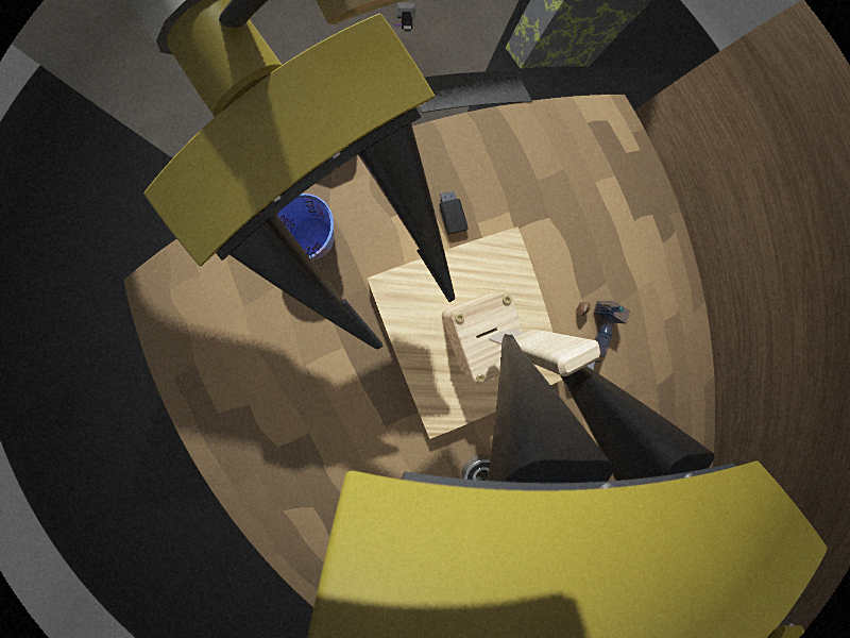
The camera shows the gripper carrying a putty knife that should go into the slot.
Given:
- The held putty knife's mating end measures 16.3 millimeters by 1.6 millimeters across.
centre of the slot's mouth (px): (487, 333)
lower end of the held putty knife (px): (496, 333)
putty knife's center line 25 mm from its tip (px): (509, 337)
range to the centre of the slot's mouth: 23.0 cm
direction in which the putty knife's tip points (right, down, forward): [-0.11, -0.04, 0.99]
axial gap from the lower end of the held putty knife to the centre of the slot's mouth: 20.8 mm
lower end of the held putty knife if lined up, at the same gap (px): (496, 336)
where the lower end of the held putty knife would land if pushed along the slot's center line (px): (486, 331)
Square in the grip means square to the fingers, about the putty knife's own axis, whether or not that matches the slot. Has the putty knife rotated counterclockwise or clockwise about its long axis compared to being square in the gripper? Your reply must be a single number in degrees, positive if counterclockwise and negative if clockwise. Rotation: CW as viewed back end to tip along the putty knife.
32
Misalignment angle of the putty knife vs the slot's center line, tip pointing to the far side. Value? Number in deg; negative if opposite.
0
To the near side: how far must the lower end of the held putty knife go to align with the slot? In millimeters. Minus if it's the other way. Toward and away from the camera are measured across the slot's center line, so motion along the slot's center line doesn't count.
-1.0
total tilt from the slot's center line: 0 deg
